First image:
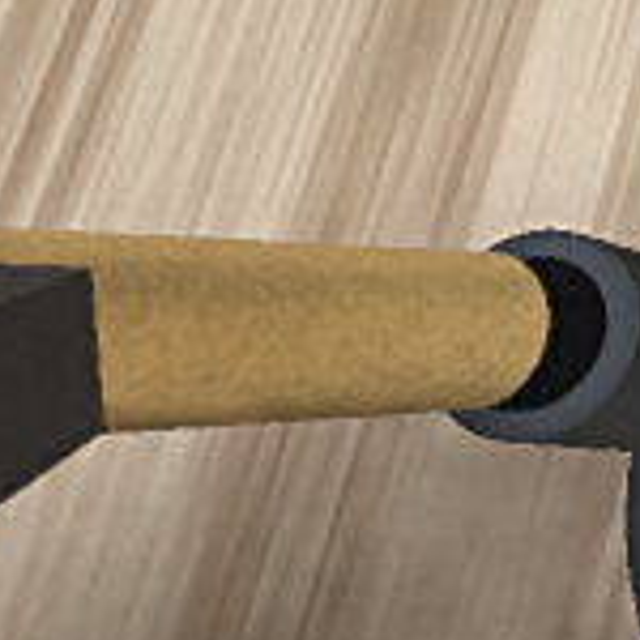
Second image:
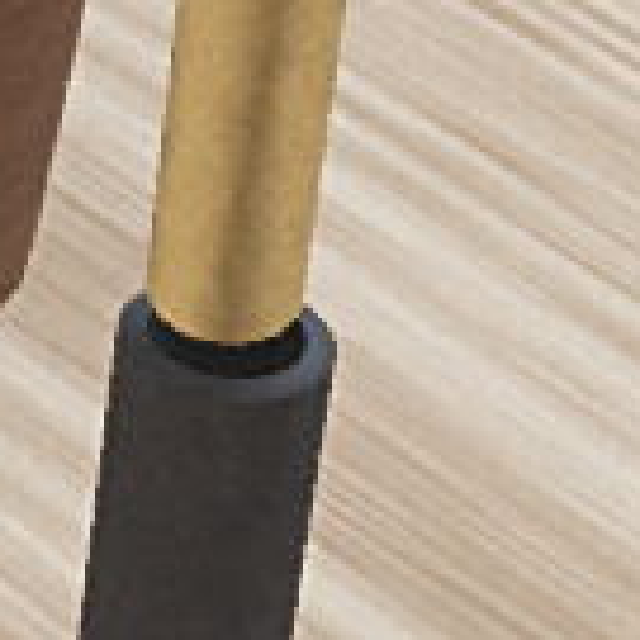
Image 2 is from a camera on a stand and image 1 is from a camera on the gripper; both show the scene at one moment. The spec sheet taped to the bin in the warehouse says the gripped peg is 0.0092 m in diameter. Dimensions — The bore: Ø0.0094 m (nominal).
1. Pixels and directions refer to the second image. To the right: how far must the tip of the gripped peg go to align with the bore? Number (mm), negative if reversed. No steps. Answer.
0.5

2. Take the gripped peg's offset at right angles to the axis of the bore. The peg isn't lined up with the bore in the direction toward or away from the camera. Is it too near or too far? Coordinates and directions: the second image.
Too near

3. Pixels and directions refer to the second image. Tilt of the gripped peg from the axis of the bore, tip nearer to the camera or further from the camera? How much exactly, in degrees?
11.0° further
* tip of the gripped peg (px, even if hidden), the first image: [493, 329]
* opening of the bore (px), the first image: [529, 333]
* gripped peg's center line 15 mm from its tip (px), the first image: [285, 331]
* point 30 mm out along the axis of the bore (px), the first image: [180, 268]
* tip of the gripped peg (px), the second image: [222, 303]
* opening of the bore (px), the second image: [227, 332]
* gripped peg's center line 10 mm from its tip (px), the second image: [239, 173]
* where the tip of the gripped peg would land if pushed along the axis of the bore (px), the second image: [217, 338]
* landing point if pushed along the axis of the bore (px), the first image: [514, 333]

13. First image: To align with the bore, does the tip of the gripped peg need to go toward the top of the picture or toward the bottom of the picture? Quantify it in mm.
0.2 mm up
